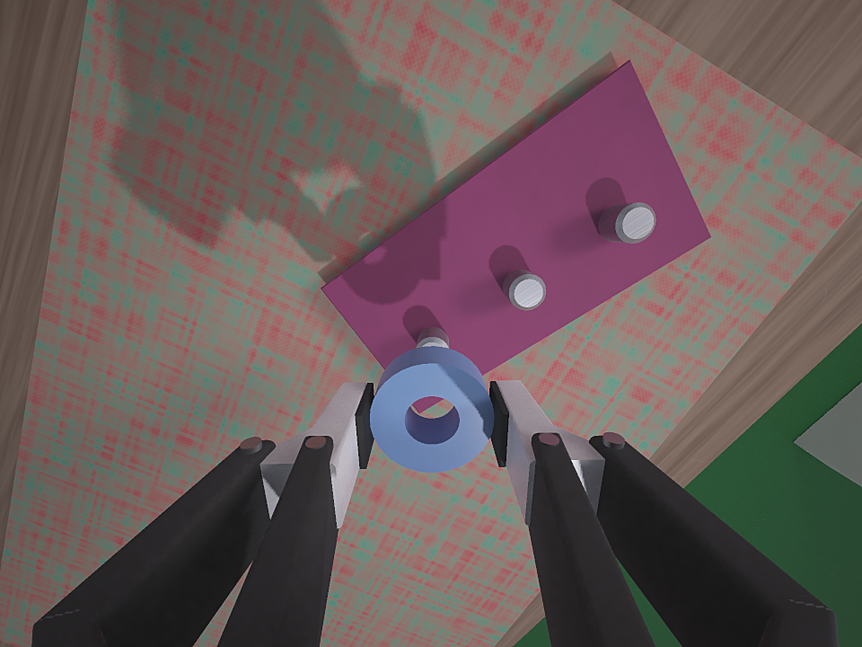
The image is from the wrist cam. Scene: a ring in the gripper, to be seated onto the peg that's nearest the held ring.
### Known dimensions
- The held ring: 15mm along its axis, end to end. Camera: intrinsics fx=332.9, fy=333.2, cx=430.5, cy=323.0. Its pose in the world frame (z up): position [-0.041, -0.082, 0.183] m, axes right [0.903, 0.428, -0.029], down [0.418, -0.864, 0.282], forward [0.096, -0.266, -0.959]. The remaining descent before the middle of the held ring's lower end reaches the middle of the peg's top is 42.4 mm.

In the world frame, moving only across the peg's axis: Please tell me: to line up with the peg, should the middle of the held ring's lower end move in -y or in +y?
-y

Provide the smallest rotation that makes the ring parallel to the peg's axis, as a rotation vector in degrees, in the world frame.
[1, -2, 0]

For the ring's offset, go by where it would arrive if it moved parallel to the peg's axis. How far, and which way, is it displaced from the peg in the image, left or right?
1 mm right

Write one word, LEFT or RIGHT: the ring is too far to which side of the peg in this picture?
RIGHT

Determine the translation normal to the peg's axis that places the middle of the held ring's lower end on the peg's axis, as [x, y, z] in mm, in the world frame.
[-0.6, -0.8, 0.0]
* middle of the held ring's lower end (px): [431, 397]
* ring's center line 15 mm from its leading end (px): [432, 420]
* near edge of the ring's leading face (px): [434, 345]
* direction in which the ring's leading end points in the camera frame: [0.00, -0.29, 0.96]
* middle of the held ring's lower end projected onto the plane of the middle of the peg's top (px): [434, 353]
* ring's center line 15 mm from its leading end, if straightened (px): [430, 420]
